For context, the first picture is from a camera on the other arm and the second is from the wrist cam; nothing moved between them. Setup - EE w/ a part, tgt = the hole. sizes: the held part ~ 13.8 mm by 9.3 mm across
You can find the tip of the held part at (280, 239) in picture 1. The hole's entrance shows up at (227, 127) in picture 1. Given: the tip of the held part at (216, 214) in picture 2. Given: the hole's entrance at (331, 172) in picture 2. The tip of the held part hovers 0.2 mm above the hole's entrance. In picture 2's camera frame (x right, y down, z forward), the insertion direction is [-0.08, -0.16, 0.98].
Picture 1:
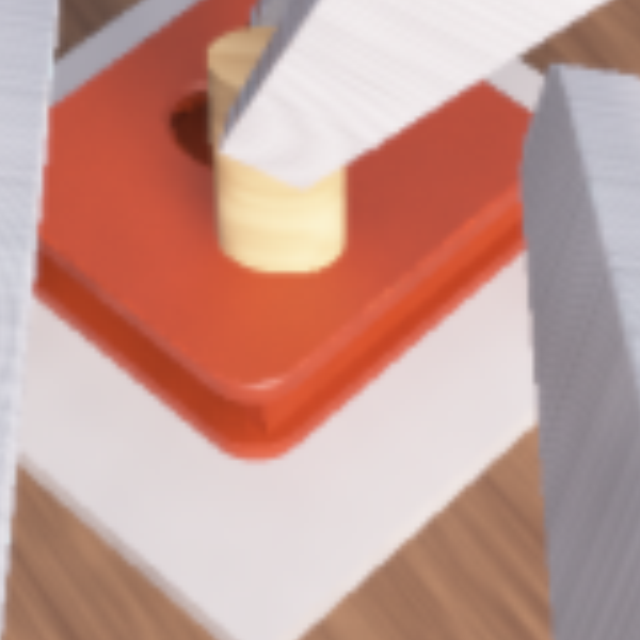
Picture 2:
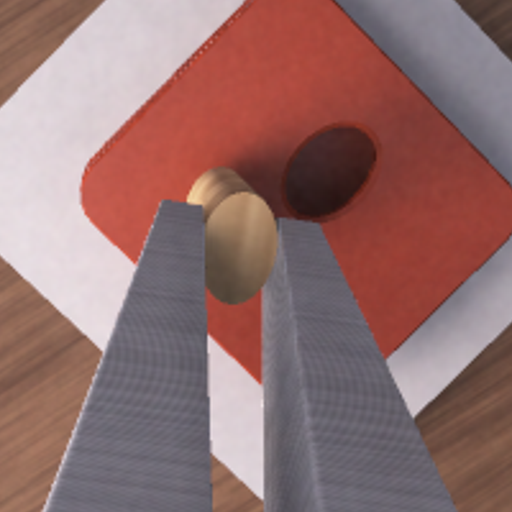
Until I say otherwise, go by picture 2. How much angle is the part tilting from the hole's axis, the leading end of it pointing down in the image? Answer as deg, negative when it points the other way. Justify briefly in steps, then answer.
Leading end at (216, 214)
20 mm back along its center line: (231, 237)
If it were straight, that would be at (230, 237)
The difference has a component of 0.3 px down in the image
At about 7.8 px/mm, that's 0.3 / 7.8 = 0.0 mm
Its back end leans asin(0.0 / 20) = 0° that way
Final answer: 0
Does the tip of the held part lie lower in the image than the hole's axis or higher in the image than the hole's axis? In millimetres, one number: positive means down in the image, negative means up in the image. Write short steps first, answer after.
Leading end at (216, 214), hole at (331, 172)
Gap along the axis ≈ 0.2 mm
Pushed straight in, it lands at (216, 214)
Its miss has a component of 40.4 px down in the image
Scale that way ≈ 6.95 px/mm
Offset = 40.4 / 6.95 = 5.8 mm
Final answer: 5.8
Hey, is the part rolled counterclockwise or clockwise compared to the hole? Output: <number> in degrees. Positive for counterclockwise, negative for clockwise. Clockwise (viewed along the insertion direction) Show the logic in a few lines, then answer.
Across its leading end, its midline runs from (184, 209) to (248, 219)
Matched to the hole, that would run from (193, 192) to (239, 236)
So it's rolled about 35° counterclockwise
Final answer: 35
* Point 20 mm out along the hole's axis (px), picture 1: (221, 3)
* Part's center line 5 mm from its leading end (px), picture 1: (279, 209)
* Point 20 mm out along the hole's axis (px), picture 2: (359, 190)
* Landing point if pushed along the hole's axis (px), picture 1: (280, 240)
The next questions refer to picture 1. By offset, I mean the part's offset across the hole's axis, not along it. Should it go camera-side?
No.
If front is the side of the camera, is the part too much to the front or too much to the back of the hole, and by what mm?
Too much to the front, 16.7 mm.
